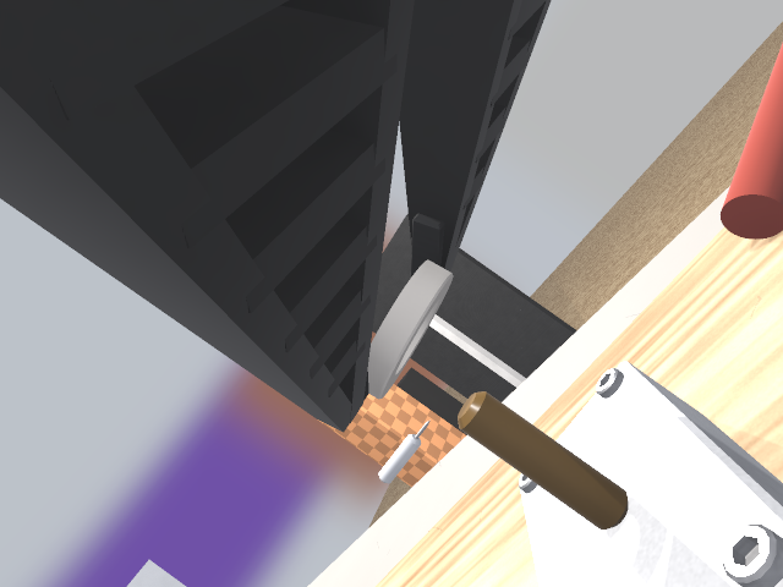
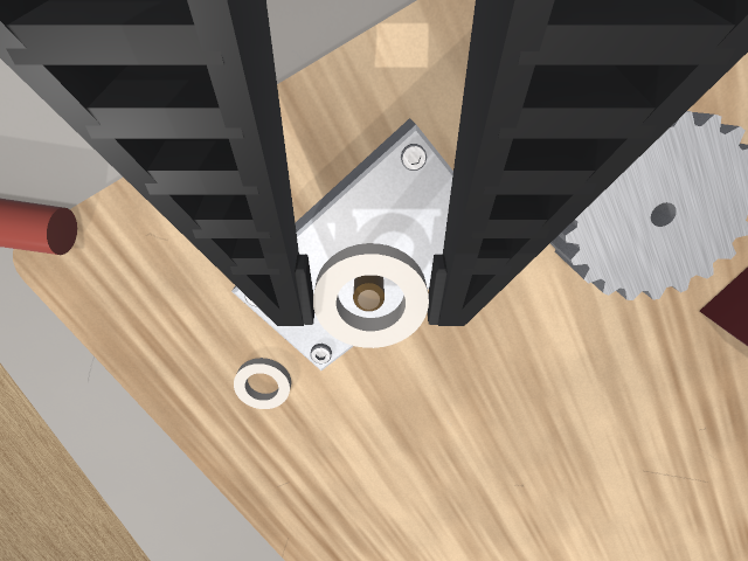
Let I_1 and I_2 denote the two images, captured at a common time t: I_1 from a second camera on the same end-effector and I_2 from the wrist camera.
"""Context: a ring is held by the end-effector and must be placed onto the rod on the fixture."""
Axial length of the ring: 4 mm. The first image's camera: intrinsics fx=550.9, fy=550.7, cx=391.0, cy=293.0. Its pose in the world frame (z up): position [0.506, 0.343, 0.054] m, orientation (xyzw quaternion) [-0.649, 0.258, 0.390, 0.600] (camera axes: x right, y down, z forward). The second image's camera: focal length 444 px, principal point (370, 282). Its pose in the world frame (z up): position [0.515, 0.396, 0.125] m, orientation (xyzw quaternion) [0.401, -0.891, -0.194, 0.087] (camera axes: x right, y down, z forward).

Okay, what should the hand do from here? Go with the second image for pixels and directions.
Tilt the ring's rear end 9 degrees nearer to the camera, pivoting on its leading end. Move the ring 8.2 mm further from the camera. Then push it straight on.
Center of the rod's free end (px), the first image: (466, 405)
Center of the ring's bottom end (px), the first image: (417, 337)
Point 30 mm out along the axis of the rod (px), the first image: (310, 294)
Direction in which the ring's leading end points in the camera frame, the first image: [0.86, 0.50, -0.14]
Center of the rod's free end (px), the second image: (368, 299)
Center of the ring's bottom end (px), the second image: (370, 291)
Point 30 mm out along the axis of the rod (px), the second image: (368, 384)
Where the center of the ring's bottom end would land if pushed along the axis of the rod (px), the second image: (370, 265)
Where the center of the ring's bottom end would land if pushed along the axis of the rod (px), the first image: (490, 388)
